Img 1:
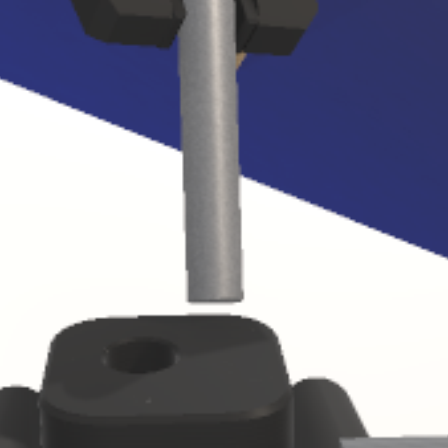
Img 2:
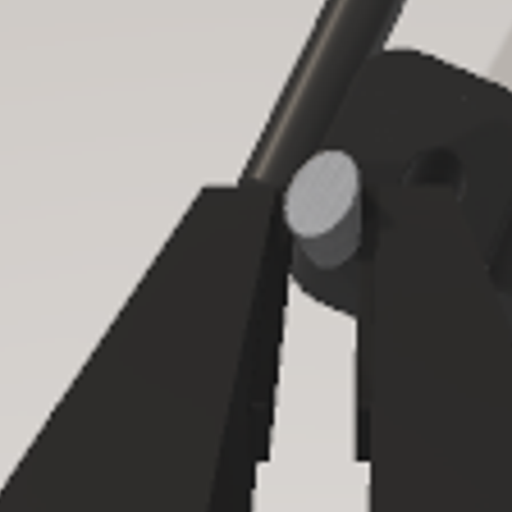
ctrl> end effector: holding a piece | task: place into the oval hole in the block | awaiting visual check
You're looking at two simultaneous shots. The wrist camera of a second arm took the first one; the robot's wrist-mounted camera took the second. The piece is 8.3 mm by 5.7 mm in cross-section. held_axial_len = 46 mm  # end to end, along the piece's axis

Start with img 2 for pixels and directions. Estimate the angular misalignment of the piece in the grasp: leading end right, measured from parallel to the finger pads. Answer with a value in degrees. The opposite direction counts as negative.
0

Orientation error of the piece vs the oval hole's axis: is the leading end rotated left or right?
Right

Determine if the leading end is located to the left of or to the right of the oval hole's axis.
Left

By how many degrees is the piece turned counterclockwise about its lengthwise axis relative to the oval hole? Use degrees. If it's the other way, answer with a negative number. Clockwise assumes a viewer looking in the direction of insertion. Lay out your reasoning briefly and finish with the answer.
Across its leading end, its midline runs from x=316, y=264 to x=355, y=200
Matched to the oval hole, that would run from x=320, y=267 to x=351, y=198
So it's rolled about 8° clockwise
Answer: -8

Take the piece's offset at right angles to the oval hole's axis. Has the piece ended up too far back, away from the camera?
No

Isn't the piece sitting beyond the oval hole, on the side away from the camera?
No

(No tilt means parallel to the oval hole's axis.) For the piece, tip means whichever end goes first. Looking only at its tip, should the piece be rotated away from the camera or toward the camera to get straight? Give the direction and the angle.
Toward the camera, 20°

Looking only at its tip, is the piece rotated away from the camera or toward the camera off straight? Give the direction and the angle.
Away from the camera, 20°

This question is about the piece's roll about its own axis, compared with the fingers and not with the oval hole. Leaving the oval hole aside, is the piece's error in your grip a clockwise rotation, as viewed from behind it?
Yes

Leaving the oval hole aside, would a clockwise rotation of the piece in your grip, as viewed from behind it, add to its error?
Yes
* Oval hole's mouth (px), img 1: x=140, y=354
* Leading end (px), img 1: x=215, y=302
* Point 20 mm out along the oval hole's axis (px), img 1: x=133, y=143
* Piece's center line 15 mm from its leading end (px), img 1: x=210, y=155
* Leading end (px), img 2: x=336, y=232
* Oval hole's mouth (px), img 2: x=434, y=184
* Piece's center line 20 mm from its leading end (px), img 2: x=330, y=217
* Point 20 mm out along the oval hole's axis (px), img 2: x=462, y=106
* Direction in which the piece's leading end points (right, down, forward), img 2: [-0.02, 0.17, 0.99]
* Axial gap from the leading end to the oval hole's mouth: 1.4 mm
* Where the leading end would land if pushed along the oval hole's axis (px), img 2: x=334, y=237
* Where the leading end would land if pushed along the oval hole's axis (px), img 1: x=215, y=315
